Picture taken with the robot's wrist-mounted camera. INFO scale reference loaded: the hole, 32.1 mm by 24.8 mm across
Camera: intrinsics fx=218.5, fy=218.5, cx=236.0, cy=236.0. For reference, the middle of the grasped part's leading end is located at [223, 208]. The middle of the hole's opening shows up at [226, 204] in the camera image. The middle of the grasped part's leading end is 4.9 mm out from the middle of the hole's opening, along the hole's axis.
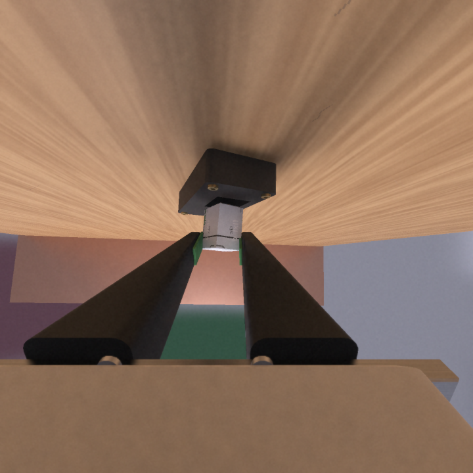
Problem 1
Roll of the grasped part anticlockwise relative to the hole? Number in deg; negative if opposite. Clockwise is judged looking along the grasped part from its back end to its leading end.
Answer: -7

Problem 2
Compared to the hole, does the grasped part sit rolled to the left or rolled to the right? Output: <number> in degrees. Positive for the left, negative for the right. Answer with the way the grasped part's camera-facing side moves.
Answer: -7

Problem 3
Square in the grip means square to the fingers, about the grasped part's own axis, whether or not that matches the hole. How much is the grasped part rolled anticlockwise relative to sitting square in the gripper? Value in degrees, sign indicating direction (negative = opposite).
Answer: -31

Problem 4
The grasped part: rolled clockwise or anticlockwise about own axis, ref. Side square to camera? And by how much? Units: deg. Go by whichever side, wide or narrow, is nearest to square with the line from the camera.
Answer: clockwise, 26 deg

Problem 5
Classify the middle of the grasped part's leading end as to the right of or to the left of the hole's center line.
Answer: left

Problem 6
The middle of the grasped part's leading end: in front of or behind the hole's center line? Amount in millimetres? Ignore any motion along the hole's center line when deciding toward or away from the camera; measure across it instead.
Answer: Can't tell exactly from this view: somewhere between 14 mm in front and 1 mm in front. A closer look or another angle would help.
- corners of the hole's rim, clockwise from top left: [204, 206], [217, 196], [250, 201], [233, 210]
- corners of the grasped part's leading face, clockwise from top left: [205, 209], [220, 202], [242, 207], [225, 213]
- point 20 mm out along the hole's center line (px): [225, 230]
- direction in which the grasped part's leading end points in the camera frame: [0.08, -0.99, 0.12]
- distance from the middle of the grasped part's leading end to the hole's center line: 7 mm
